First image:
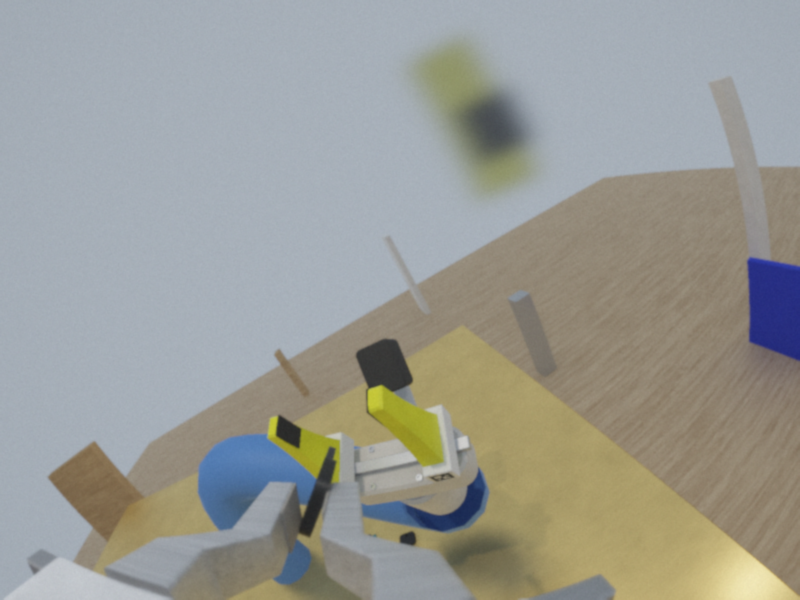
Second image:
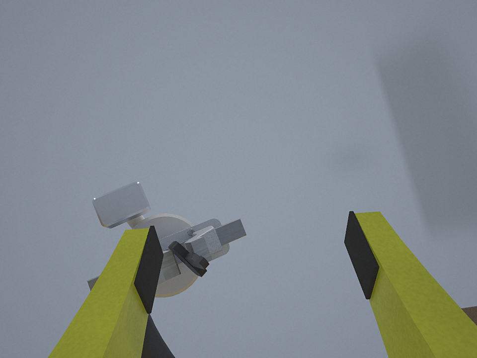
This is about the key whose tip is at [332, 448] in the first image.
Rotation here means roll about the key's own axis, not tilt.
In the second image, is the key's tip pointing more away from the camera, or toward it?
toward
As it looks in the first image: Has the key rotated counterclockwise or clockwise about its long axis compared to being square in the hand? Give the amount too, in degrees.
25 deg clockwise
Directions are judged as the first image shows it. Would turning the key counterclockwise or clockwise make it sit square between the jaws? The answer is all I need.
counterclockwise
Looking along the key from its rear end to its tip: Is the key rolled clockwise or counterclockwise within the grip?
clockwise
